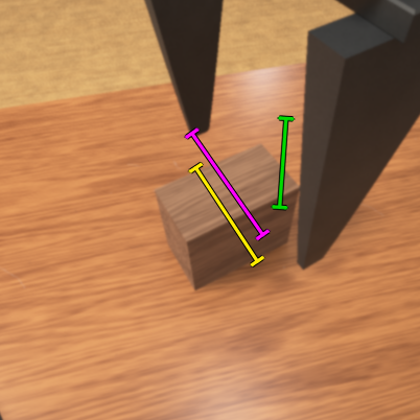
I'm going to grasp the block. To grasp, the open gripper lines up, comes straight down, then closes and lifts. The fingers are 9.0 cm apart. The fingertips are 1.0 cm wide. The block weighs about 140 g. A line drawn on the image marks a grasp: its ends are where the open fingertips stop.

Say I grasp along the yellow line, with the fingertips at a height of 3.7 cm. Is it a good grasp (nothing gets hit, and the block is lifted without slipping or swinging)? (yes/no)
yes
